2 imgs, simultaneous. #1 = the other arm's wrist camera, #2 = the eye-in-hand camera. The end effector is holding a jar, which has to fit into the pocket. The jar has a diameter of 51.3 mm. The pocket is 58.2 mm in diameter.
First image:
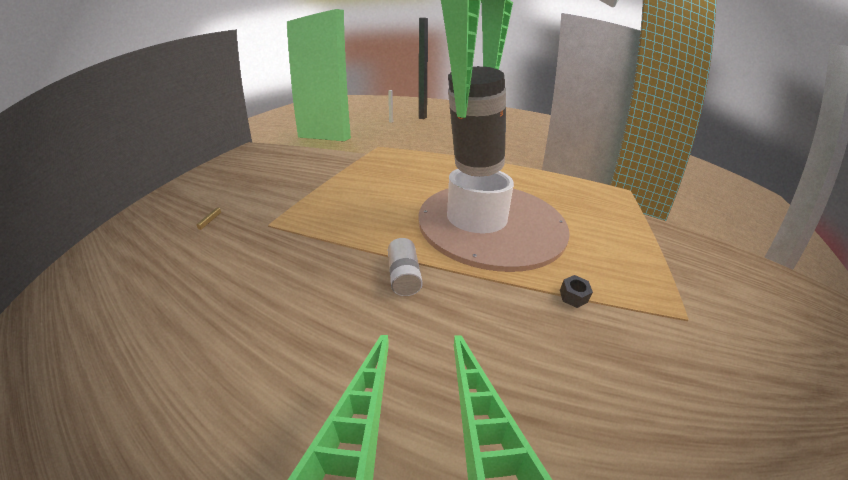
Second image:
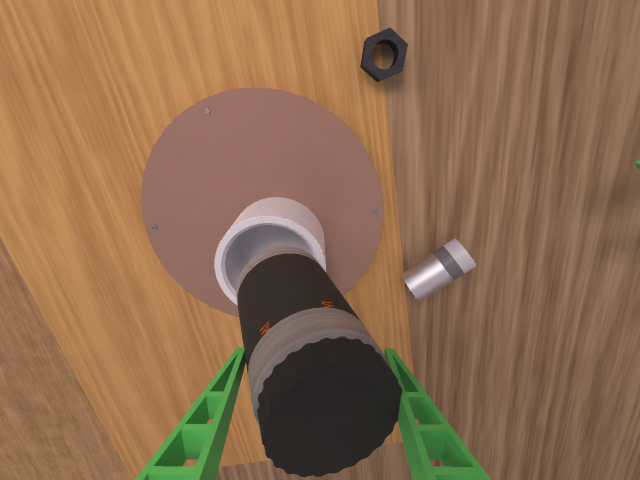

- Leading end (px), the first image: (479, 162)
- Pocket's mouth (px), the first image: (481, 178)
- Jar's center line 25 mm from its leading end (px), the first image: (479, 142)
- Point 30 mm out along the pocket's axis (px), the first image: (484, 152)
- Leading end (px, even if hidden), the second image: (281, 286)
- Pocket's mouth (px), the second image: (270, 269)
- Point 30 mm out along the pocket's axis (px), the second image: (263, 293)
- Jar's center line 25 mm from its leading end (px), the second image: (290, 308)
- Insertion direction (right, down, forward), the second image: [-0.01, -0.35, 0.94]
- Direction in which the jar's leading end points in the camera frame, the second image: [-0.29, -0.34, 0.89]
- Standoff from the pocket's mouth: 21 mm
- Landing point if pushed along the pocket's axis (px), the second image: (284, 270)
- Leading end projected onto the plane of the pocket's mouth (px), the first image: (478, 181)
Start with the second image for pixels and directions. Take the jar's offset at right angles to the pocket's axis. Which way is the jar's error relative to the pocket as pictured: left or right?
Right
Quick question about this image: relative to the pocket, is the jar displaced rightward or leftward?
It's displaced rightward.
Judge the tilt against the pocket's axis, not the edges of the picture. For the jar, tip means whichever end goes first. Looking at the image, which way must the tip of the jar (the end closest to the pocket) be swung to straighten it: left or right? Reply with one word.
right
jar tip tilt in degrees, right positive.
-16
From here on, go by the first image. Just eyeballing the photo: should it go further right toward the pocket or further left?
It should go further right.
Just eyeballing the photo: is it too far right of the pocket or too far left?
It's too far left.
